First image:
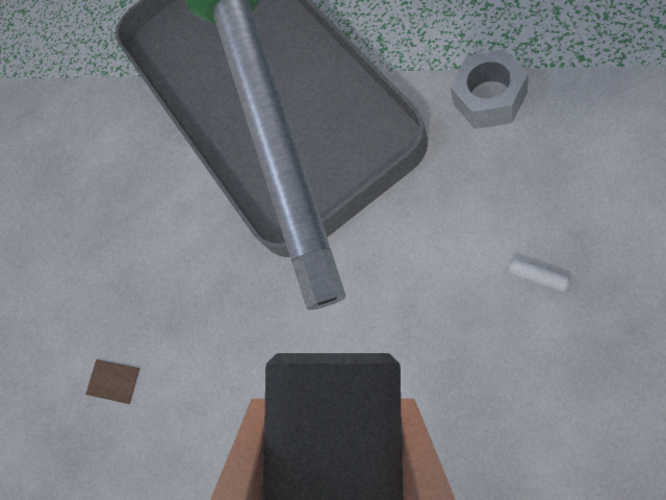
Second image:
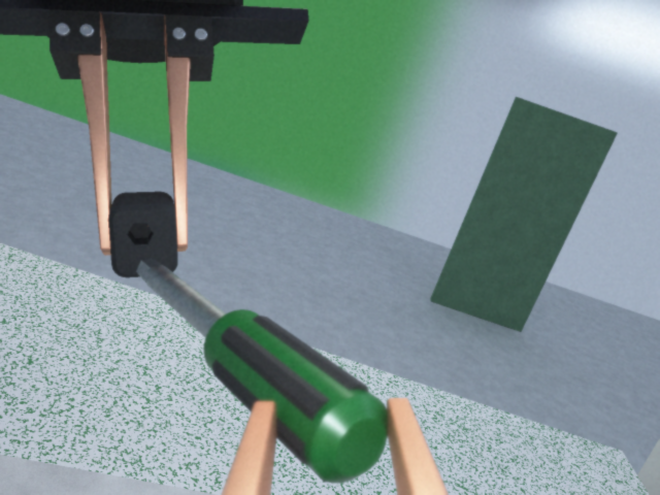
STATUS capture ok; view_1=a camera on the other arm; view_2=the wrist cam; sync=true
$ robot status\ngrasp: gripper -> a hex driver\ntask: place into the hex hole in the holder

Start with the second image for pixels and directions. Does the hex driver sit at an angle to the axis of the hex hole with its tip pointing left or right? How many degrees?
Left, 18 degrees
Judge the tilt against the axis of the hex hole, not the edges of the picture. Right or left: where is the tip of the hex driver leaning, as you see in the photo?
left
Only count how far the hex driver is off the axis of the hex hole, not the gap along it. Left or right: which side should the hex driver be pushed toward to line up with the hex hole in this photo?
left
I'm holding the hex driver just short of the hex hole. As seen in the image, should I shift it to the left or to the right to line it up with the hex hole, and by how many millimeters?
To the left, 3.2 mm
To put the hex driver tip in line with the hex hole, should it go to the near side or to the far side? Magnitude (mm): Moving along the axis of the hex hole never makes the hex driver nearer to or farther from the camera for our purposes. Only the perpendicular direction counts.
Near side, 9.0 mm
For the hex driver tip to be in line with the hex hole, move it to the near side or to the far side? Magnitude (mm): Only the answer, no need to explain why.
Near side, 9.0 mm
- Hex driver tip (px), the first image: (327, 304)
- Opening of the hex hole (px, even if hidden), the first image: (338, 354)
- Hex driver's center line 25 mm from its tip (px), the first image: (288, 184)
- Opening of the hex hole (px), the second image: (140, 234)
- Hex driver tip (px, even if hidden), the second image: (147, 268)
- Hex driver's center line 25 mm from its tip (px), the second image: (174, 290)
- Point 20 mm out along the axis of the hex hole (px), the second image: (138, 250)
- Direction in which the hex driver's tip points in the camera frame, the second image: [-0.55, -0.23, 0.80]
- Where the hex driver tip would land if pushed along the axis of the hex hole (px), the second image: (148, 260)
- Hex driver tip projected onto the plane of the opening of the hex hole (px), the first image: (327, 355)
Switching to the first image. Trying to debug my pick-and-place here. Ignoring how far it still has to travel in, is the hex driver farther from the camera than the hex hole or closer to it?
Farther
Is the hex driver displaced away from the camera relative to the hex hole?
Yes
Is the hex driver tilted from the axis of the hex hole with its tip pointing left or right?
Right
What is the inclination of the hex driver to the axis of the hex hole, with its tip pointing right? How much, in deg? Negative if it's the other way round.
18
